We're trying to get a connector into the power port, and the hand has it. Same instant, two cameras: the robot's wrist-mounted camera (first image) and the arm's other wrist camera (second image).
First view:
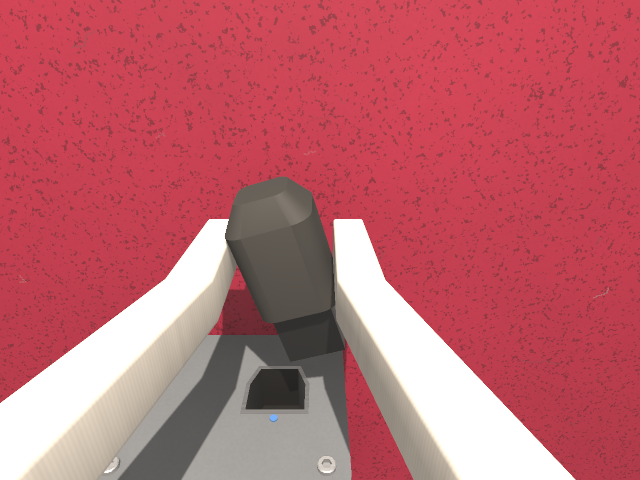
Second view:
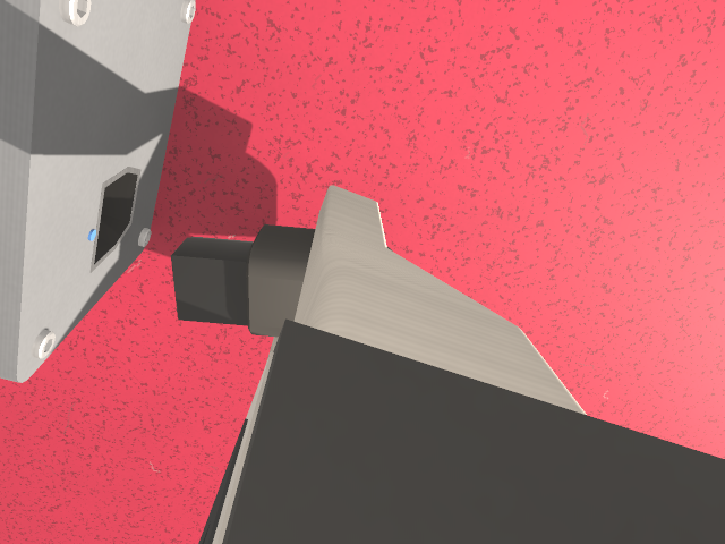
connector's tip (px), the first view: (317, 337)
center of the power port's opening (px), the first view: (277, 388)
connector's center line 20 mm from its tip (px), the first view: (295, 279)
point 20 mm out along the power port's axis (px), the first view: (273, 330)
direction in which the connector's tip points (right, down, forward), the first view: [0.28, 0.84, 0.46]
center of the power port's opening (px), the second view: (117, 212)
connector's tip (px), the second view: (186, 272)
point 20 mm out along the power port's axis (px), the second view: (223, 247)
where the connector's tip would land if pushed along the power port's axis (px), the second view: (120, 251)
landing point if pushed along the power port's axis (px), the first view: (317, 374)

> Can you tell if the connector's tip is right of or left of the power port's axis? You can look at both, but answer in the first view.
right

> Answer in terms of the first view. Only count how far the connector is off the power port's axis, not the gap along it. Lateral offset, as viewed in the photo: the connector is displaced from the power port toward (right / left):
Right

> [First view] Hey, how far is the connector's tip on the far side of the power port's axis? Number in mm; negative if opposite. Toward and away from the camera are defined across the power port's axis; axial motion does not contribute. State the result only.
4.2

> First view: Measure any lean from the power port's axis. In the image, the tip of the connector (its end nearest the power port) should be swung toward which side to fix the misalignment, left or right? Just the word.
left

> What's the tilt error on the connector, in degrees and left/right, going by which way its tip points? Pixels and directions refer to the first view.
16° right

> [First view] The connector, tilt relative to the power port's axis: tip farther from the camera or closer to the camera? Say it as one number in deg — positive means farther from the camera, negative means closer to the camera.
1
